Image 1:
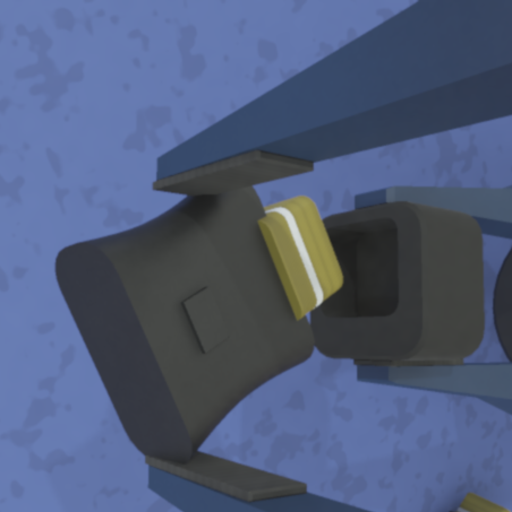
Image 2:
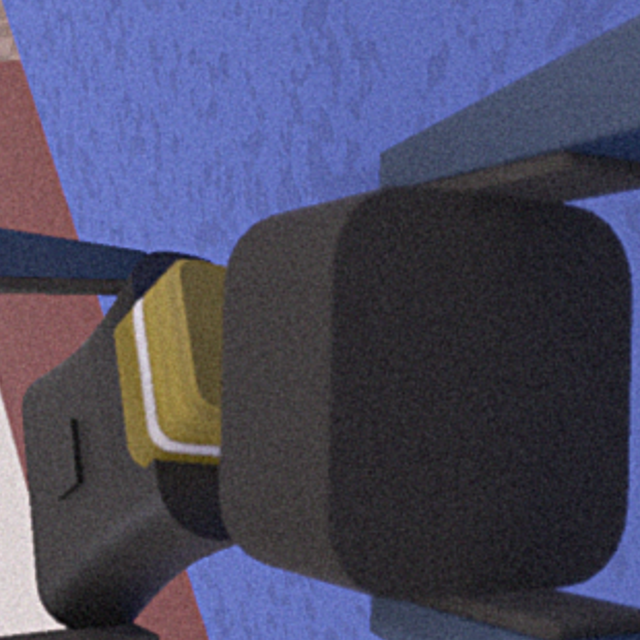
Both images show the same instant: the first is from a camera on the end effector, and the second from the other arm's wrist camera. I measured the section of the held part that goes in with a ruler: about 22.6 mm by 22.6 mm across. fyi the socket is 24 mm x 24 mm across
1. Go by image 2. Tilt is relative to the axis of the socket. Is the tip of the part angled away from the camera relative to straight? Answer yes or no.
yes
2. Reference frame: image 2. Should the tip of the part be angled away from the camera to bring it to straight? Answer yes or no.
no
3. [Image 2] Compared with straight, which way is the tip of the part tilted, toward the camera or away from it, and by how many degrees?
Away from the camera, 10°
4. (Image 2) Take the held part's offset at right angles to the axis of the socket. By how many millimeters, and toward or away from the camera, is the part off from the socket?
1 mm toward the camera.
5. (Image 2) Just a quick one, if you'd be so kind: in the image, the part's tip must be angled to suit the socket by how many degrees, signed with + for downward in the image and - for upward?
+26°
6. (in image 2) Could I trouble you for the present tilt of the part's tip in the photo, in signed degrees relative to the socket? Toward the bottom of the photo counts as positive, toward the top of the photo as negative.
-26°
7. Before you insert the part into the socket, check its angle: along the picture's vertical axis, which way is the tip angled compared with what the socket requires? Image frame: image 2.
Up
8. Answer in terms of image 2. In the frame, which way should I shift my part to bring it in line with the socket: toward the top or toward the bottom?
bottom
